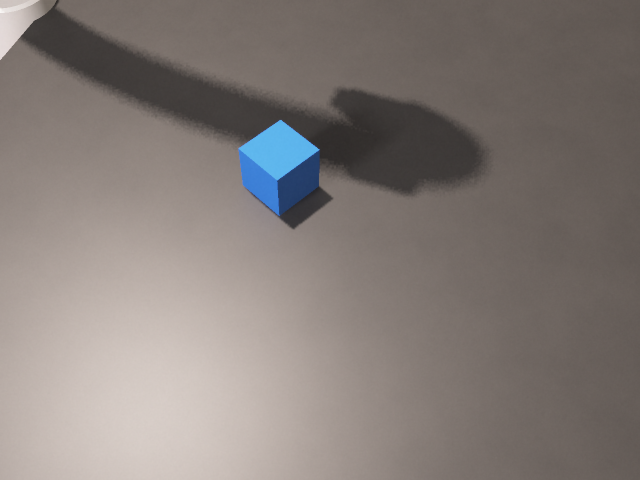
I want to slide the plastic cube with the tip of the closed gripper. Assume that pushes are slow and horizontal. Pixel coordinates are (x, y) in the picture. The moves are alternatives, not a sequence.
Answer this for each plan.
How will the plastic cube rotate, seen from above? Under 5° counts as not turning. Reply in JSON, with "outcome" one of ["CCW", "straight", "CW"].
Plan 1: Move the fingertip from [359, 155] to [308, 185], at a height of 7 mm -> {"outcome": "CW"}
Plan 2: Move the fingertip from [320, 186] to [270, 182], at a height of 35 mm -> {"outcome": "CW"}
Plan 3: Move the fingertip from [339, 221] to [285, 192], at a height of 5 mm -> {"outcome": "CW"}
